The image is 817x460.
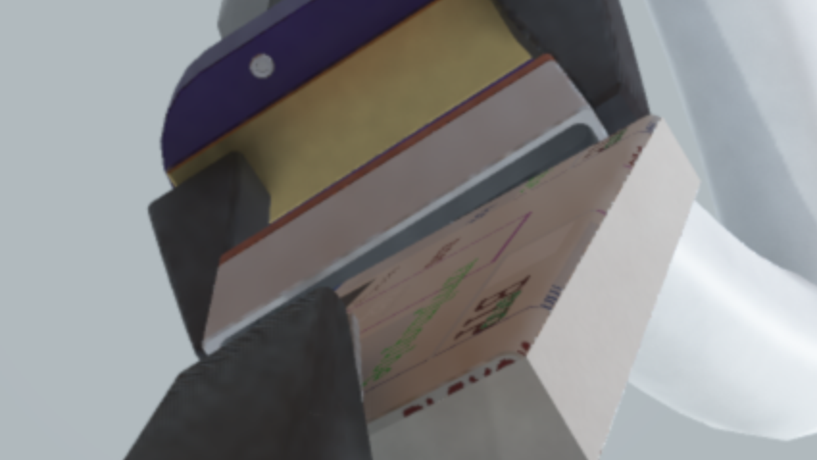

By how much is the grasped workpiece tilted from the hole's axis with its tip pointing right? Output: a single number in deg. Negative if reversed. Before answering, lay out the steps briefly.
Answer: Tip at (482, 256)
50 mm back along its center line: (370, 397)
If it were straight, that would be at (533, 418)
The difference has a component of 153.1 px left
At about 10.71 px/mm, that's 153.1 / 10.71 = 14.3 mm
Its rear end leans asin(14.3 / 50) = 17° that way, so its tip points right
So: 17

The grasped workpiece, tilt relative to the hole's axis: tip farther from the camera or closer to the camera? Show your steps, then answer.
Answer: Tip at (482, 256)
50 mm back along its center line: (370, 397)
If it were straight, that would be at (533, 418)
The difference has a component of 48.8 px closer to the camera
At about 10.04 px/mm, that's 48.8 / 10.04 = 4.9 mm
Its rear end leans asin(4.9 / 50) = 6° that way, so its tip points farther from the camera
So: farther

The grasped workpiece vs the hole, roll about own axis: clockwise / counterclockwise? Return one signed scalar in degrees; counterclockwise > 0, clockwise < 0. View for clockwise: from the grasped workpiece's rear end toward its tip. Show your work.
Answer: Across its tip, its midline runs from (459, 218) to (504, 293)
Matched to the hole, that would run from (459, 218) to (504, 293)
So it's rolled about 0°
So: 0

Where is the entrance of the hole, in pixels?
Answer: (419, 269)

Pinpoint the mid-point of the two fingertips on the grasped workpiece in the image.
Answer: (325, 434)

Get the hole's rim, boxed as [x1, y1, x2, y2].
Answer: [212, 117, 630, 416]

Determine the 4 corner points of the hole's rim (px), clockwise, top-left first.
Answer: (212, 346), (584, 117), (630, 190), (261, 416)

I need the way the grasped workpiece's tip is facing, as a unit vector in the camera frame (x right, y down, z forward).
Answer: [0.29, -0.18, 0.94]

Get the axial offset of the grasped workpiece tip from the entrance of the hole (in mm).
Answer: 8.5 mm

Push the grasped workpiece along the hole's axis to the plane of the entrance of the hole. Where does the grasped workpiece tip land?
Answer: (476, 236)

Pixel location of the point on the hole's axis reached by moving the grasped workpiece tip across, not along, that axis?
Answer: (423, 290)
